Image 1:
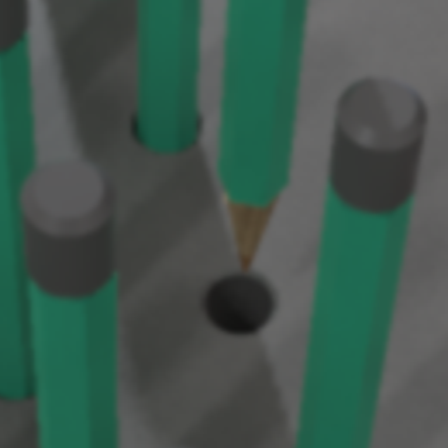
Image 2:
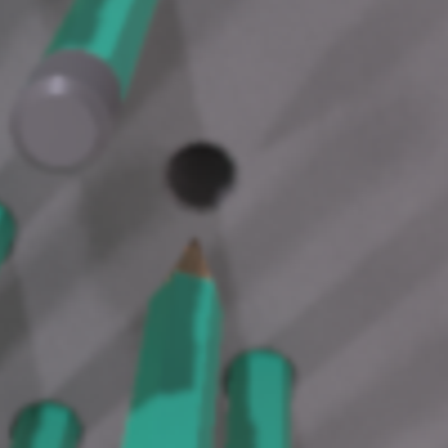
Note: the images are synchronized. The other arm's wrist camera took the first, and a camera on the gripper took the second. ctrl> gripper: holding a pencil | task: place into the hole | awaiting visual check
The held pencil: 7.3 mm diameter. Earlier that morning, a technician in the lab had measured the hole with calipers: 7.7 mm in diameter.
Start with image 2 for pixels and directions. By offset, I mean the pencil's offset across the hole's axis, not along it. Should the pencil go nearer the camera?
Yes

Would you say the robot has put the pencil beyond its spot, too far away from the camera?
Yes

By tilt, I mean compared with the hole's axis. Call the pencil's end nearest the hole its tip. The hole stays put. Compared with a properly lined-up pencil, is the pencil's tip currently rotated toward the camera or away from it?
The tip is rotated 2° toward the camera.

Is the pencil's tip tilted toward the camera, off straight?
Yes.
